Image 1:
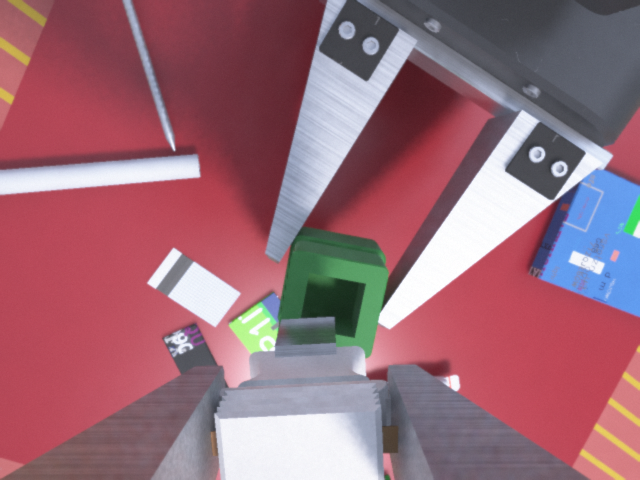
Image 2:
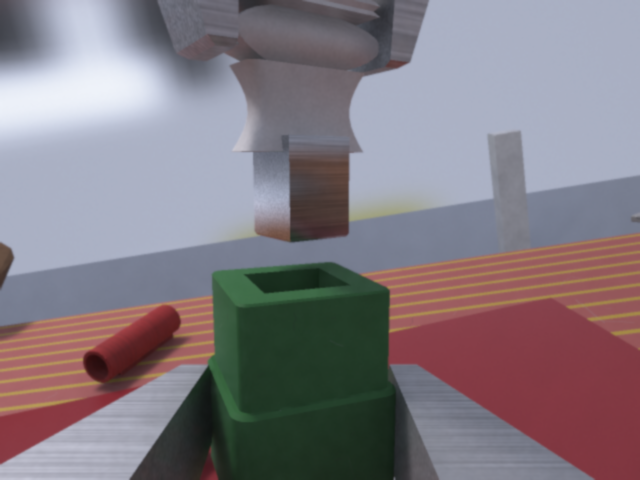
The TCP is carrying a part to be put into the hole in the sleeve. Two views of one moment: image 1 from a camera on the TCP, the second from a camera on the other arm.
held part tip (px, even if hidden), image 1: (309, 342)
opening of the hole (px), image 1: (332, 305)
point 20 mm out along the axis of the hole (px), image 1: (333, 328)
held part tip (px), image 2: (301, 235)
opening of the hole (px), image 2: (294, 279)
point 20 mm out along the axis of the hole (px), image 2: (293, 175)
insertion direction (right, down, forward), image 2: [0.00, 0.99, 0.15]
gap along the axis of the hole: 7.1 mm
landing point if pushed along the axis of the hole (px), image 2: (301, 268)
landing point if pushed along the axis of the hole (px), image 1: (310, 333)

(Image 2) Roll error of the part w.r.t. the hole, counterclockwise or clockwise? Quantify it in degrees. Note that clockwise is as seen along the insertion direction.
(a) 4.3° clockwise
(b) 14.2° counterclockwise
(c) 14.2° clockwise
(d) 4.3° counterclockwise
b

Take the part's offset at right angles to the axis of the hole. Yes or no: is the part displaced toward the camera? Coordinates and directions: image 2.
No

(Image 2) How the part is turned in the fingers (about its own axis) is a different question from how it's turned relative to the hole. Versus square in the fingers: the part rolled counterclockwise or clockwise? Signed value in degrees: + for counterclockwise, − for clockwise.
2.9
